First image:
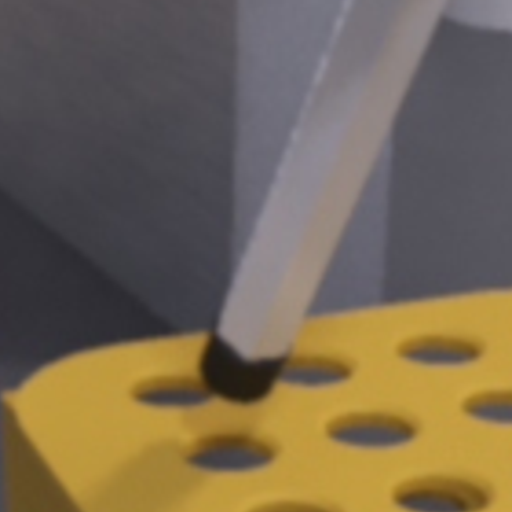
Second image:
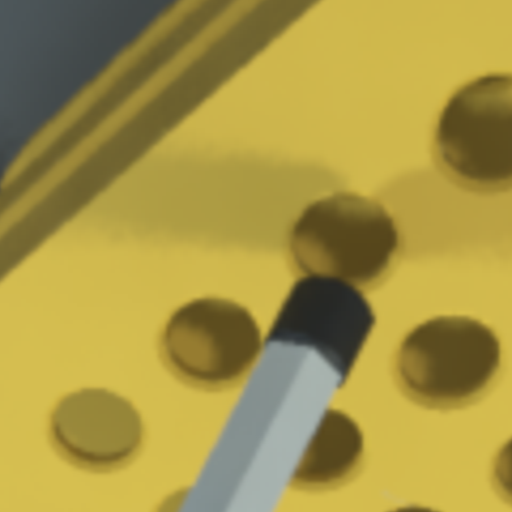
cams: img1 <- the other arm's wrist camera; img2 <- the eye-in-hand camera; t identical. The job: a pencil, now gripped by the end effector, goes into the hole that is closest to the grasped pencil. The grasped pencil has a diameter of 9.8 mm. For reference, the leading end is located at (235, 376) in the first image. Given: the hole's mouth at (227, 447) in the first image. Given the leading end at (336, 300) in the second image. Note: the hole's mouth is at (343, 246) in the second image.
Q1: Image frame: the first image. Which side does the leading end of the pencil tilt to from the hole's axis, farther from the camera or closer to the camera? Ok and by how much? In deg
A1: farther, 27°
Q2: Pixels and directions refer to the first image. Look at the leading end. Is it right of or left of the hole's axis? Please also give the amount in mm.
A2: right, 0.7 mm
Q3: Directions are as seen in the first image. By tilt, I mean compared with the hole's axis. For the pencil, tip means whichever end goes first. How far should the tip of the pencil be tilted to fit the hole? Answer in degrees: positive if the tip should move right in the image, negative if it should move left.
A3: +14°
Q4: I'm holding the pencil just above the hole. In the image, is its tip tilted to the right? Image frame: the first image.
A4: No
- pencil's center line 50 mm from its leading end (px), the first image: (362, 76)
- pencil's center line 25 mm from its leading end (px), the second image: (237, 490)
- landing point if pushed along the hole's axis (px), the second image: (340, 252)
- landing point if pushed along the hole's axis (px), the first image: (233, 449)
